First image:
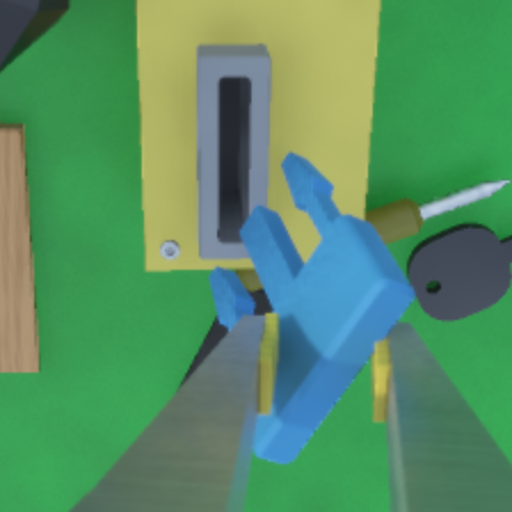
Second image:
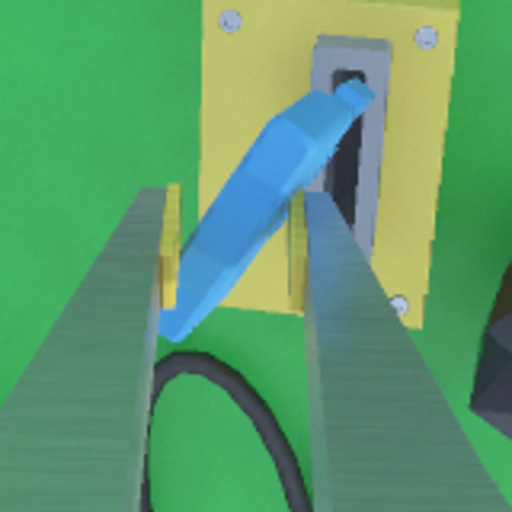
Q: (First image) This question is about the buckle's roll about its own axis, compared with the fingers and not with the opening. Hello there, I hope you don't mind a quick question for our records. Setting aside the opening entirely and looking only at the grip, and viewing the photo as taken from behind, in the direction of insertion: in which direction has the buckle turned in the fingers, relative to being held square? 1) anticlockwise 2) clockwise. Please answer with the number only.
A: 2

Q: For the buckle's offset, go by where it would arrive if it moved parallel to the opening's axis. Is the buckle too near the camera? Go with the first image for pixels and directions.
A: No

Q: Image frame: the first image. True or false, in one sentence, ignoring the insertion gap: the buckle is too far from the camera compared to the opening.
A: True, it is too far from the camera.

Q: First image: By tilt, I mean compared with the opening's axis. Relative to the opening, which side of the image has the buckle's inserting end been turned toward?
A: Left

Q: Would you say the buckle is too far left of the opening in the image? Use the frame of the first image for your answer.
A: No

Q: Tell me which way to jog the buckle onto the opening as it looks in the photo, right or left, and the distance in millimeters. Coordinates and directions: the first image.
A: Left, 2.5 millimeters

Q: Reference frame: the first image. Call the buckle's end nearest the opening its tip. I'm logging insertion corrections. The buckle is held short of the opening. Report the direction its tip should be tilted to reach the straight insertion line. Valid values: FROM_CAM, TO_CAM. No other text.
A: FROM_CAM

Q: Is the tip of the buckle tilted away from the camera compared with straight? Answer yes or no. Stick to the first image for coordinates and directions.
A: no

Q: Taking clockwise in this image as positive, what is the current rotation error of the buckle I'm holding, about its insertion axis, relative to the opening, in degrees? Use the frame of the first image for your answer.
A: +30°

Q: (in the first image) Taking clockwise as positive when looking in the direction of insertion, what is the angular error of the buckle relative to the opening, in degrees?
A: 30°
